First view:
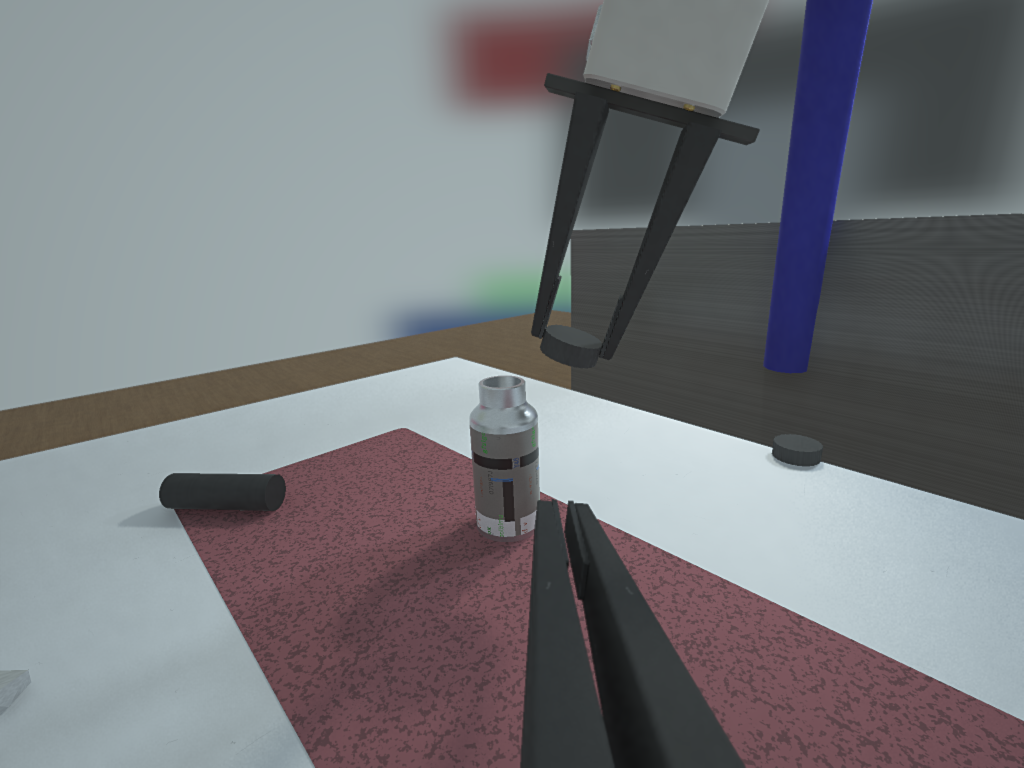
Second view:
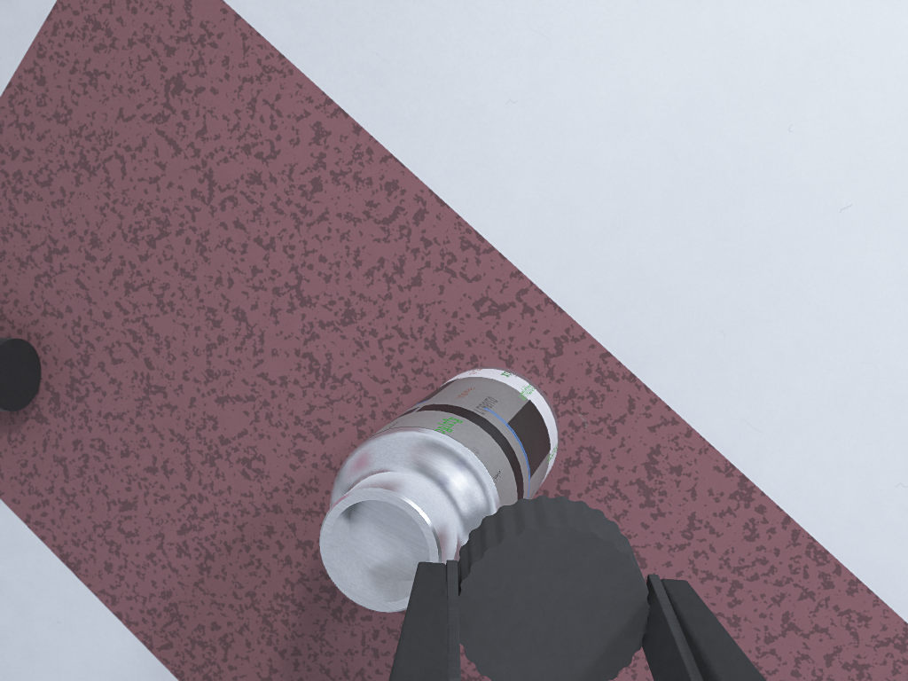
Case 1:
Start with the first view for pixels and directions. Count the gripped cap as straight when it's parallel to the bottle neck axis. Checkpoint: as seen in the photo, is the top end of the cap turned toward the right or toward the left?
right
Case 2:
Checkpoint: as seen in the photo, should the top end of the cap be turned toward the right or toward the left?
left
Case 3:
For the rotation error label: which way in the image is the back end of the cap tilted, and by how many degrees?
Right, 17°
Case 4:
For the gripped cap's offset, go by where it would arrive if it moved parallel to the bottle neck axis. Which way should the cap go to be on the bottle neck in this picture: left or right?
left
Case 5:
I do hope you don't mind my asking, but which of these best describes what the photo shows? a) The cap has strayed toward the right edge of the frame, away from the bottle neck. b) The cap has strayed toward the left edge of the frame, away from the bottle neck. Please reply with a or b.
a
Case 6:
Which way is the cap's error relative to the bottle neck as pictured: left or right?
Right
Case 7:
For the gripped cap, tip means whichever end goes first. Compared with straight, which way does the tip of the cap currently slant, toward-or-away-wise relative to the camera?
Away from the camera
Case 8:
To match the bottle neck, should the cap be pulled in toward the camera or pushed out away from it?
Pulled in
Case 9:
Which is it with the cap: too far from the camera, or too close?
Too far from the camera, 2.2 mm.
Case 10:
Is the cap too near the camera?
No
